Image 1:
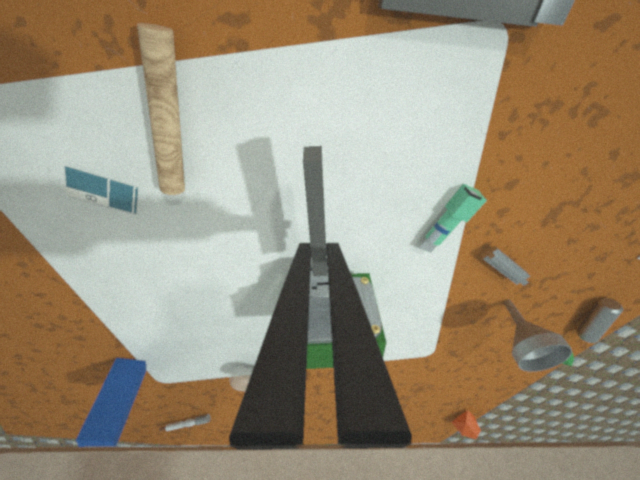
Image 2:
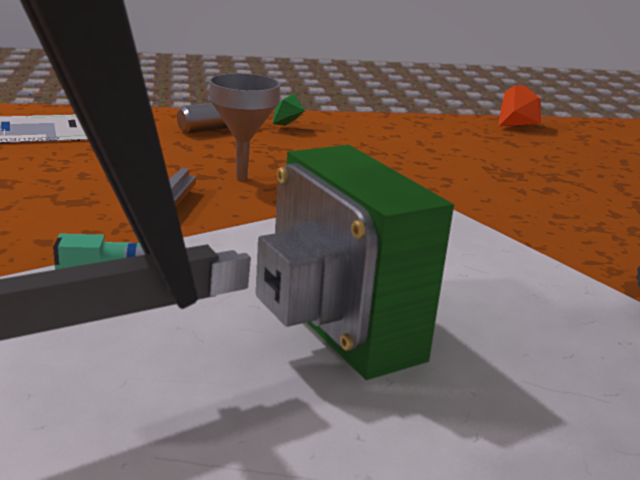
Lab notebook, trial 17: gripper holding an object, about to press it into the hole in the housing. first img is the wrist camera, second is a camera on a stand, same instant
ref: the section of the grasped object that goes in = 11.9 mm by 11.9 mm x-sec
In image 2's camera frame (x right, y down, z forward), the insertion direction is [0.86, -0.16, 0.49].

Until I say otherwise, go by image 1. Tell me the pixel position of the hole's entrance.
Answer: (320, 282)
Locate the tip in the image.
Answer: (320, 279)
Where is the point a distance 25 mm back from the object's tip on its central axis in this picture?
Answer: (318, 249)
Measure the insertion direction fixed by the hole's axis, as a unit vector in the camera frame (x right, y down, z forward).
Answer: [0.01, 0.77, 0.63]
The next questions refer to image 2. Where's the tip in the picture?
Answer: (241, 264)
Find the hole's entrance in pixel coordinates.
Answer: (272, 281)
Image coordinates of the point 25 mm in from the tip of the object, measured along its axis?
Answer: (170, 277)
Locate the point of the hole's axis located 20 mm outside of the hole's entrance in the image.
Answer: (218, 292)
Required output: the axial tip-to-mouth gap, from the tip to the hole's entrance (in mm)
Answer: 12 mm
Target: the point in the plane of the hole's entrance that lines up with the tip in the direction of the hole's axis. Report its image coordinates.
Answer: (273, 258)
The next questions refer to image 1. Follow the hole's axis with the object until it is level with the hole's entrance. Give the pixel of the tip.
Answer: (321, 292)
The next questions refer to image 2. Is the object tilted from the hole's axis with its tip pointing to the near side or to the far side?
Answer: Far side
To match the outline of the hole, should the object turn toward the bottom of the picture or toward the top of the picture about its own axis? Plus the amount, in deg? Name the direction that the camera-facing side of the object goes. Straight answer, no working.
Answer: Up, 3°
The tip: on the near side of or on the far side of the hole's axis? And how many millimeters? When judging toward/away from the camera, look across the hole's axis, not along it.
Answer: Near side, 4 mm
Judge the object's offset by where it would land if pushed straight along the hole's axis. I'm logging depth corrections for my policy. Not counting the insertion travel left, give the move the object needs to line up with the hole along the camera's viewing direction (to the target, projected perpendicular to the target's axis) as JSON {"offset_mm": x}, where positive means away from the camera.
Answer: {"offset_mm": 4}
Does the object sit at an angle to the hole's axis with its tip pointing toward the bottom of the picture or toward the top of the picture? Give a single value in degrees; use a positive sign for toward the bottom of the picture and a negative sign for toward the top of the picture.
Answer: 0
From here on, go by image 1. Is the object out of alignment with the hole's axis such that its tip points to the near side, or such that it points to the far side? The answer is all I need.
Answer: Far side
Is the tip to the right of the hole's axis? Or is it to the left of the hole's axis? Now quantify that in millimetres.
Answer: 0 mm
